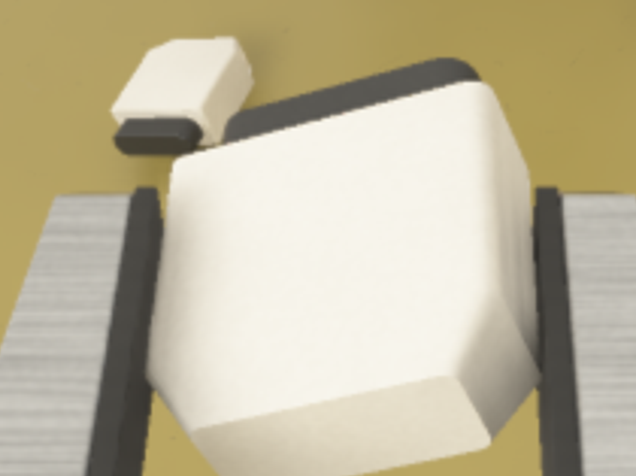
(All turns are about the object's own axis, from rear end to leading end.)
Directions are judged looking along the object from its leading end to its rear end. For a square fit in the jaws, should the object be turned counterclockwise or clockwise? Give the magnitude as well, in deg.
counterclockwise, 20°

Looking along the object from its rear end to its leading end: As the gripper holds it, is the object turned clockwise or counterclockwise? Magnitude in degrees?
counterclockwise, 20°

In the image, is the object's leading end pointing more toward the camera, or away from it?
away

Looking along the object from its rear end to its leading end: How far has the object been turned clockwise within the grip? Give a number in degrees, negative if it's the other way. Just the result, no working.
-20
